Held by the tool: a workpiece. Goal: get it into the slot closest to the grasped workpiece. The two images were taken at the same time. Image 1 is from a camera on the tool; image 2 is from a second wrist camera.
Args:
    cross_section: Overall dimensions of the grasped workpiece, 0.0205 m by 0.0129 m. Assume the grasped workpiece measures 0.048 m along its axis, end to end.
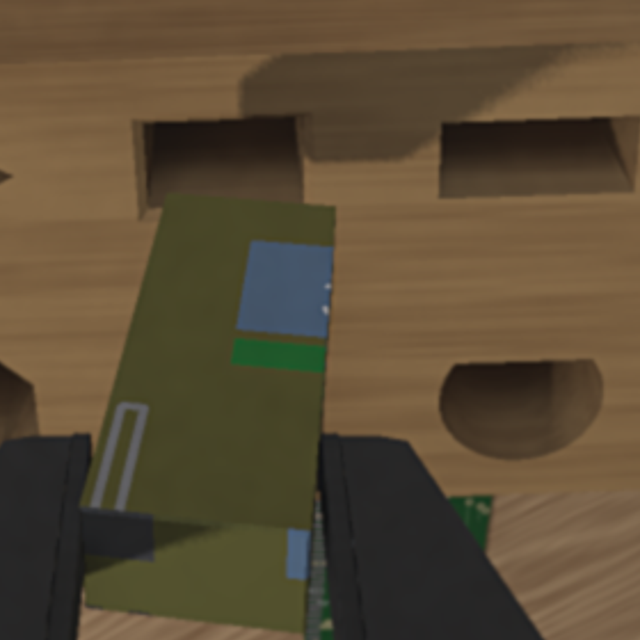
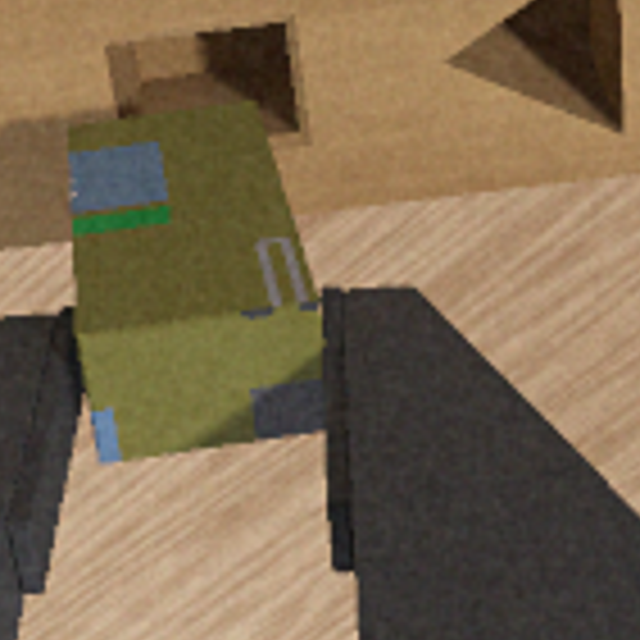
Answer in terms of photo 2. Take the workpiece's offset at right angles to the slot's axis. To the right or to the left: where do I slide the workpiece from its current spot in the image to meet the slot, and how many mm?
To the right, 3 mm

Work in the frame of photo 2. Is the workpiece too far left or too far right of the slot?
left

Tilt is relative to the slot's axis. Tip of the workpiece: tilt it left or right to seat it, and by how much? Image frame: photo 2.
Right by 7.3°

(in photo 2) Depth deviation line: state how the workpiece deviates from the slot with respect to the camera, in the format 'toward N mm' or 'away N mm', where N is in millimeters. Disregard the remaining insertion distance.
away 2 mm

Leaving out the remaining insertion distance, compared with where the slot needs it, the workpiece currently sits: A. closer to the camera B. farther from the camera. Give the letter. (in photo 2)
B

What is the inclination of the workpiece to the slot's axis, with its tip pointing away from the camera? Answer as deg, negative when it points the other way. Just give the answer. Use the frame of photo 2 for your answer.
2.9

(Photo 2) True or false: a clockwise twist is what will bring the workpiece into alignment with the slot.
False

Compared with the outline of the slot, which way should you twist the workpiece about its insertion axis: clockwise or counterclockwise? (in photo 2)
Twist it counterclockwise.

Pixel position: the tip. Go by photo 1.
(250, 241)

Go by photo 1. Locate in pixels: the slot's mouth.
(224, 168)

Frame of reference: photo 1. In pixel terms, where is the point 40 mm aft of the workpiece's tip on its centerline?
(206, 499)

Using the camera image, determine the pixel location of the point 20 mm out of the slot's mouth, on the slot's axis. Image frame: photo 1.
(226, 260)

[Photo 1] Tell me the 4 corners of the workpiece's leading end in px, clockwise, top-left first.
(167, 191), (336, 204), (332, 290), (168, 276)

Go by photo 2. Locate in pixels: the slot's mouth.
(202, 93)

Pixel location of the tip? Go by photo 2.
(169, 166)

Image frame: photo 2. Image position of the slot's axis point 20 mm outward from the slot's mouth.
(193, 163)

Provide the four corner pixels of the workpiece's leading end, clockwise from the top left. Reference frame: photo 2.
(67, 124), (255, 98), (266, 207), (85, 233)

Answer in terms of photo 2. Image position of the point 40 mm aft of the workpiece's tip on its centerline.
(199, 339)

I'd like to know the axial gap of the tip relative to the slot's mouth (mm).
18 mm

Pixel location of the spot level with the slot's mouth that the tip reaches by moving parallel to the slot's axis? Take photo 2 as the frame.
(179, 105)

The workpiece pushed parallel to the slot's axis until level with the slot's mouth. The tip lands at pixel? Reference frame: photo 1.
(246, 161)
